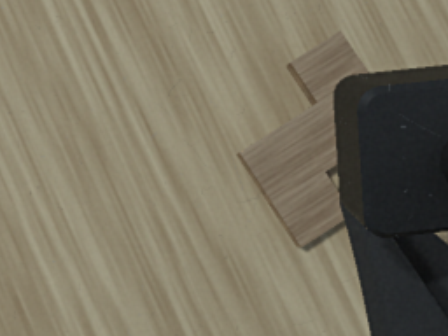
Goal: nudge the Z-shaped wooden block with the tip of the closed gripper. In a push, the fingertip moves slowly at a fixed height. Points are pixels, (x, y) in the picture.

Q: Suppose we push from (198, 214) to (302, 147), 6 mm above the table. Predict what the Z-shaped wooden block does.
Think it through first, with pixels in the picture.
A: In the picture, it goes mostly right.
The center of mass is at (318, 138).
The push's line passes through the center of mass.
Pushing right, through the center of mass, slides it with almost no turn.
Answer: It slides along with almost no turn.
